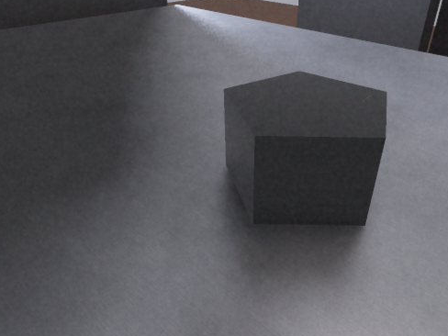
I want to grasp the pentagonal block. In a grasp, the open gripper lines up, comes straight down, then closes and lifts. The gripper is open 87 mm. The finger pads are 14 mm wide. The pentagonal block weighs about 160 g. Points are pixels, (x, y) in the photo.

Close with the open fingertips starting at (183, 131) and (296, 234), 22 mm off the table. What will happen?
A finger catches its edge, and pushes it aside.
